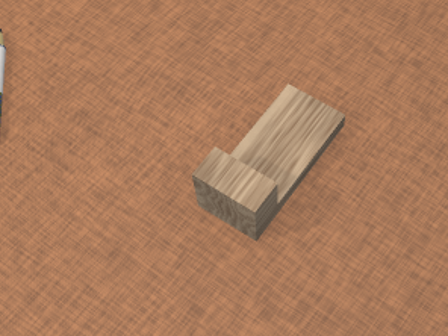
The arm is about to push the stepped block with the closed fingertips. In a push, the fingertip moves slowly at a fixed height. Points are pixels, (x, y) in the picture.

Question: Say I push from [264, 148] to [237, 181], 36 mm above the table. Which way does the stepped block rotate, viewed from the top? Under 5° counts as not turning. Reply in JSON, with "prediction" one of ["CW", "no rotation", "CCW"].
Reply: {"prediction": "no rotation"}
